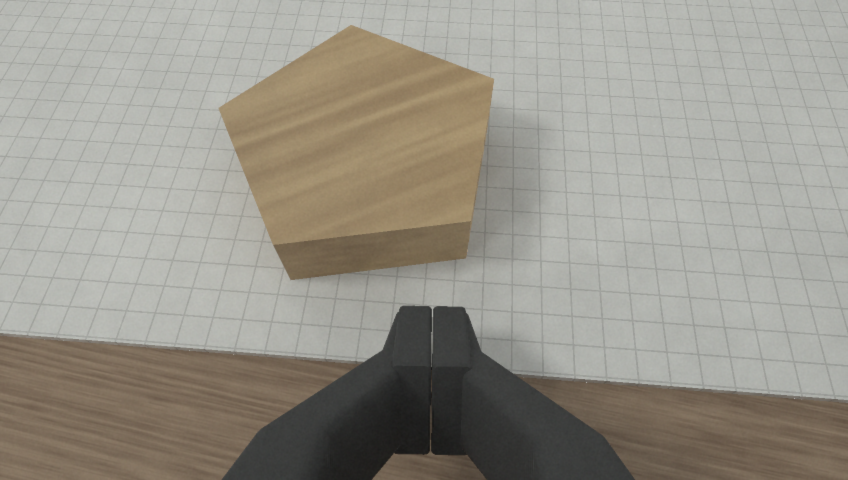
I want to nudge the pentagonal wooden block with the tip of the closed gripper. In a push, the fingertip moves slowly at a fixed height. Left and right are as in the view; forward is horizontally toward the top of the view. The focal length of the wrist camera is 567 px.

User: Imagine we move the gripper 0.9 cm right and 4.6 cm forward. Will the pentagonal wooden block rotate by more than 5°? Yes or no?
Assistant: Yes

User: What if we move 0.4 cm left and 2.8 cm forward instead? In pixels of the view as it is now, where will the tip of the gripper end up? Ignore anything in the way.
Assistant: (416, 247)

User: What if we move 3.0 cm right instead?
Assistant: (549, 345)
